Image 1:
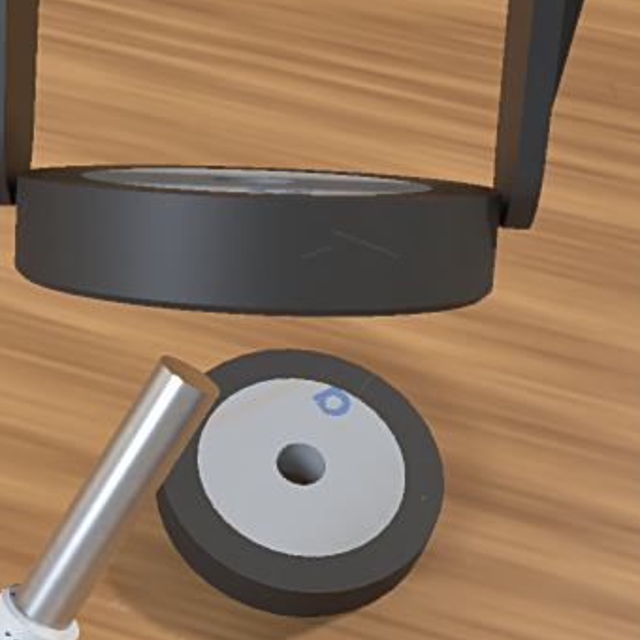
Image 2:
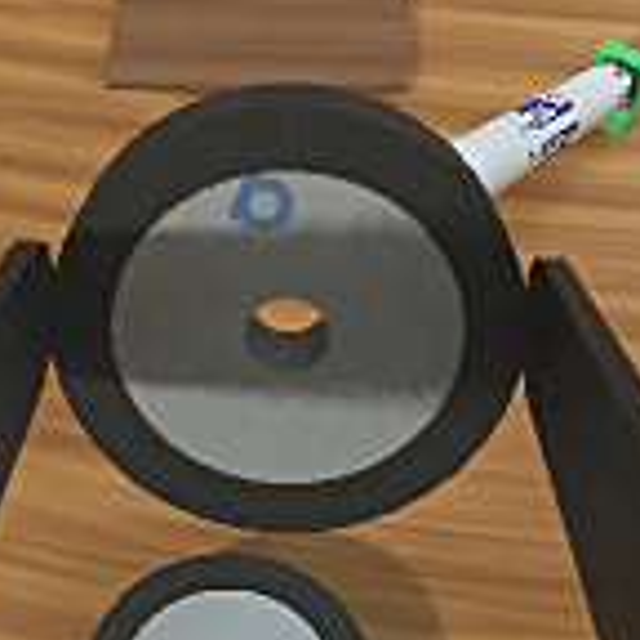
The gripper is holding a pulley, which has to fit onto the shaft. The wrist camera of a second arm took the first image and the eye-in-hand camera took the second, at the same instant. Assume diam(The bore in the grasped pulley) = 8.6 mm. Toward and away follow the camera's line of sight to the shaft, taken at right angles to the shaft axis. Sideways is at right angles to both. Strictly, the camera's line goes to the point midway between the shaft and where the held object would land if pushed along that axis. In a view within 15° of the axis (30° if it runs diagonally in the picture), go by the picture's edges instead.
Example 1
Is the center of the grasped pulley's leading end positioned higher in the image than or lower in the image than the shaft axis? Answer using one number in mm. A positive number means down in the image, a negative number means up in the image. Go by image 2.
2.3
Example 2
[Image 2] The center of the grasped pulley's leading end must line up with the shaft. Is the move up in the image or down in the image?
Up
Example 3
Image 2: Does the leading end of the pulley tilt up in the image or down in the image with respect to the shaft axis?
Up
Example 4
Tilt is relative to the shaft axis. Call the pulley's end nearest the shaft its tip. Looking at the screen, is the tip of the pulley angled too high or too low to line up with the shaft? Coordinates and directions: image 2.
Too high
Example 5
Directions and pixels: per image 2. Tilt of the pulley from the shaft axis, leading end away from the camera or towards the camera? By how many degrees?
Away, 21.0°
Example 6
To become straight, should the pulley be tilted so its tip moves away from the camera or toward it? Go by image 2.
It should be tilted so its tip moves toward the camera.
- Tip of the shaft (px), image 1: [190, 375]
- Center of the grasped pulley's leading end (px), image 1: [246, 279]
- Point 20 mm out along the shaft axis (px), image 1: [291, 213]
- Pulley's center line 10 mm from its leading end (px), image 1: [252, 184]
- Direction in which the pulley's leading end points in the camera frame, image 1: [-0.03, 0.98, 0.19]
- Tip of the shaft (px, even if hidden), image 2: [336, 246]
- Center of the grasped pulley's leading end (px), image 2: [289, 296]
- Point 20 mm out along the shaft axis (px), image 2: [248, 294]
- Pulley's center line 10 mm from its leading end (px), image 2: [287, 334]
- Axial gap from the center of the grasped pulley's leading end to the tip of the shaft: 11.3 mm
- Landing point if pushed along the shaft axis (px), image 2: [336, 269]
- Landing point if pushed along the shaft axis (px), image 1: [191, 368]
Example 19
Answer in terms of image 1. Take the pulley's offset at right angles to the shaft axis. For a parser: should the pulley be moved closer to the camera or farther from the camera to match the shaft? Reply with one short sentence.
It should be moved closer to the camera.
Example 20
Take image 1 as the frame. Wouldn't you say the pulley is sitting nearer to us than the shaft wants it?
No
